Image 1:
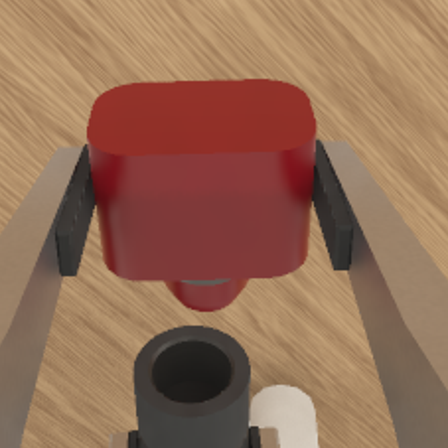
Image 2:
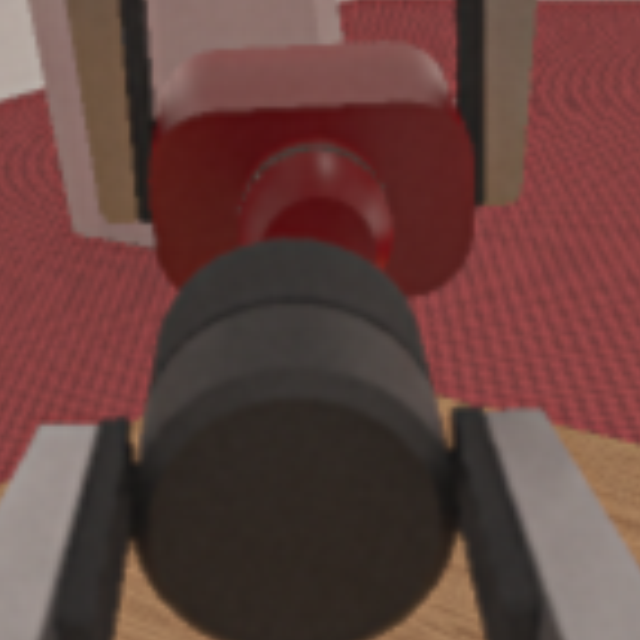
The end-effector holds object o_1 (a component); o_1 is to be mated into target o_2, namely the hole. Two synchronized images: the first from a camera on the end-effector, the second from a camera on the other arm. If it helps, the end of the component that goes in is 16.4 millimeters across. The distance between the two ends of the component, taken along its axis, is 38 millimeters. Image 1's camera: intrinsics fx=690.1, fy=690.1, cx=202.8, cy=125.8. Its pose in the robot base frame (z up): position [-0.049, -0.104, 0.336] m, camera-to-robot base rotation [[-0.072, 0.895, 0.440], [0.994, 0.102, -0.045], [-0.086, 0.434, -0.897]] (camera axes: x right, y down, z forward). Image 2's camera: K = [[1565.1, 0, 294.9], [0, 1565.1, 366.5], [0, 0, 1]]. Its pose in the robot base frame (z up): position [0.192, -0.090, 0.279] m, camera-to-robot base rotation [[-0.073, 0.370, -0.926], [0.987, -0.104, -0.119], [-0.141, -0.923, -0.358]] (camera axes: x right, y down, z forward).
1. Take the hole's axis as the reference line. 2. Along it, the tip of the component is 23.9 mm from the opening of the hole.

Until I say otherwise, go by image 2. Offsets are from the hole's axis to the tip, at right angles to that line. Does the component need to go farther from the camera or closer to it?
Farther from the camera, by 2.5 mm.
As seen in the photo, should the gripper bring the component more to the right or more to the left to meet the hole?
It should bring it more to the left.
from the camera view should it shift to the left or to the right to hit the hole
to the left
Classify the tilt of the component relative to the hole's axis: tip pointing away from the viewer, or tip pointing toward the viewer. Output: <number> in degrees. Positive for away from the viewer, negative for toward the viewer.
3.0
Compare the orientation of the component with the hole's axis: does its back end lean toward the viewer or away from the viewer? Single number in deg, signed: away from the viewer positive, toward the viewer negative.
-3.0
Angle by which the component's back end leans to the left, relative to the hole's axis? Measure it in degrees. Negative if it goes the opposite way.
0.6
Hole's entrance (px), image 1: (191, 367)
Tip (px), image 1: (206, 288)
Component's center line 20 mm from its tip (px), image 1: (204, 204)
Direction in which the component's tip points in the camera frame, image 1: [0.03, 0.86, 0.52]
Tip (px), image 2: (318, 252)
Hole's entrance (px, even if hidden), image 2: (289, 367)
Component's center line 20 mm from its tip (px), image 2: (310, 186)
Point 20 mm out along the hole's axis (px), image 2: (287, 289)
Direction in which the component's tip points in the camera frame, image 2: [0.03, 0.45, -0.89]
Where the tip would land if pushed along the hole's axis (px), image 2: (326, 339)
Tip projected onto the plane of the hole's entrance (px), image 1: (208, 377)
